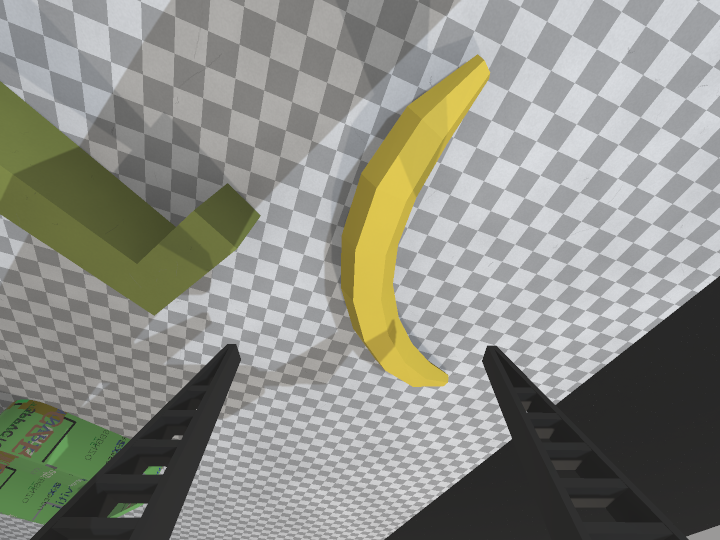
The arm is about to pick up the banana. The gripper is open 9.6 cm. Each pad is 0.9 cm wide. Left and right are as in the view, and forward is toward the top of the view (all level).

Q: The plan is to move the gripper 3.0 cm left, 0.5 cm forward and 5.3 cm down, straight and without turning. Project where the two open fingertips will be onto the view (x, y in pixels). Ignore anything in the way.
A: [214, 267] and [395, 268]

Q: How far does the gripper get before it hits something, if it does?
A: About 4.9 cm
